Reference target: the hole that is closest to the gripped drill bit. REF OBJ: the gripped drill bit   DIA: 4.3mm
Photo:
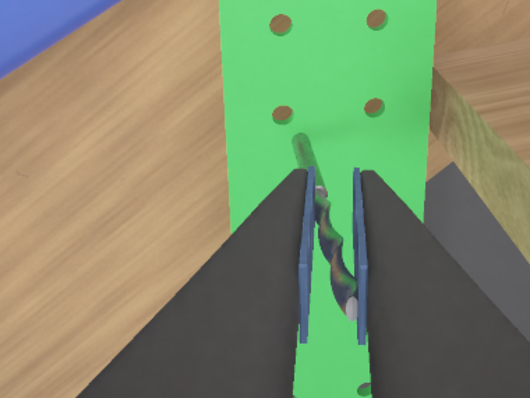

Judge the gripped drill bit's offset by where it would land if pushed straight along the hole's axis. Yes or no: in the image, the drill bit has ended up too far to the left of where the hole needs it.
No

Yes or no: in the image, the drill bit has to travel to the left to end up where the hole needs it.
Yes

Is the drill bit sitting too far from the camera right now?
Yes

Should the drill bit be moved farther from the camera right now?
No

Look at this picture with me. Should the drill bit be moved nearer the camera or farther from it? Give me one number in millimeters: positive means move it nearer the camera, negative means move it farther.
+6.9 mm

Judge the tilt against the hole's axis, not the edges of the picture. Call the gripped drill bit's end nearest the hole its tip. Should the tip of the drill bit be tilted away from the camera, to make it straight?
No

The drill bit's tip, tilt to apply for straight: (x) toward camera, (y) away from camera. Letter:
x
